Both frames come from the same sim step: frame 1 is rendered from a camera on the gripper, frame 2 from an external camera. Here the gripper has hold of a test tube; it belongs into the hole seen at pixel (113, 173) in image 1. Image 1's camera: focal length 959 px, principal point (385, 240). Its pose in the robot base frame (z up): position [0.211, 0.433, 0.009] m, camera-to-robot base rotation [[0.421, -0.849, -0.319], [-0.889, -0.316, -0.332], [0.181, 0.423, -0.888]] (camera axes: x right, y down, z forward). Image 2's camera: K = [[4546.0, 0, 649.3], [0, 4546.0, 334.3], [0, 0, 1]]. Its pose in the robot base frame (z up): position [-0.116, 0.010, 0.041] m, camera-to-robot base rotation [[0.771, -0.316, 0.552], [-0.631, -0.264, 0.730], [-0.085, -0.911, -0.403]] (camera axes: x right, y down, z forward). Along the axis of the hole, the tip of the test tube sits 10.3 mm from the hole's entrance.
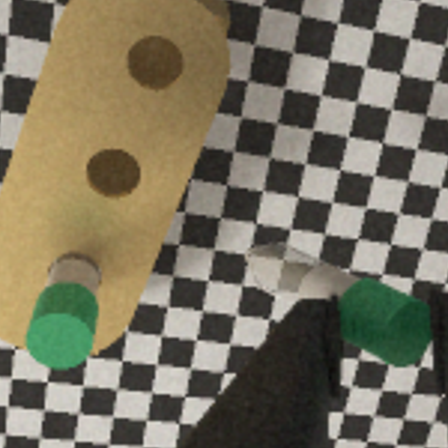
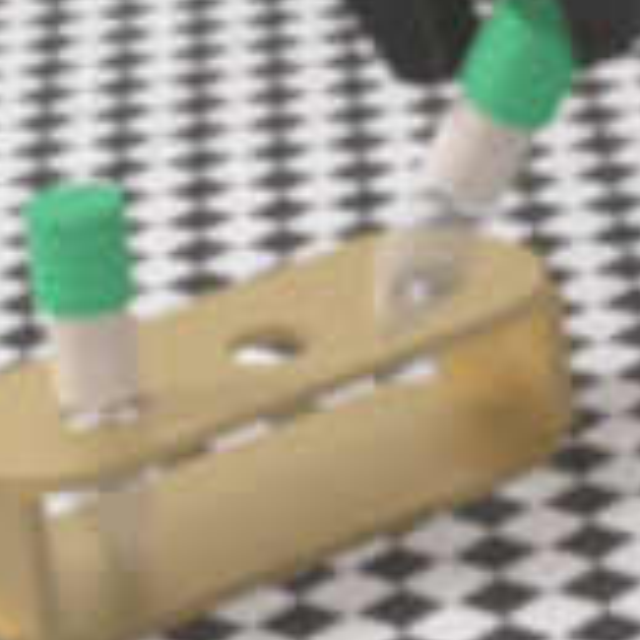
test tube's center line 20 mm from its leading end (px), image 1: (312, 285)

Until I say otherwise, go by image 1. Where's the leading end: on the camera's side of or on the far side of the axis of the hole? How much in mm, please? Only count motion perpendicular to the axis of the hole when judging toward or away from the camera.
11.6 mm to the far side
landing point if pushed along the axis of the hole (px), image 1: (246, 231)

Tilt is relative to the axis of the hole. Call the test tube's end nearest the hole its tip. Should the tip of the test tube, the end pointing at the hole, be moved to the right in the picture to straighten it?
Yes

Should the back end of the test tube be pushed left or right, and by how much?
Left, 30°
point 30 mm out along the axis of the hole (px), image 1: (100, 240)
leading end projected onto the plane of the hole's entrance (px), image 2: (395, 417)
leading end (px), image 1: (249, 253)

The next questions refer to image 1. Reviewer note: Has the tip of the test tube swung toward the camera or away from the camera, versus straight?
The tip has swung 7° away from the camera.
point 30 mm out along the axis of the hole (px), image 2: (238, 102)
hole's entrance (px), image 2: (269, 343)
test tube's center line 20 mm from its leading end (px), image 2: (456, 194)
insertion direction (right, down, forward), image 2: [0.09, 0.91, 0.40]
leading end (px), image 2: (385, 333)

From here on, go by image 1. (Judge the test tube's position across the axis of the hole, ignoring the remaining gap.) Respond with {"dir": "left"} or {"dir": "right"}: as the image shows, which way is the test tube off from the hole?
{"dir": "right"}

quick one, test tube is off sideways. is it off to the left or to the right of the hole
to the right
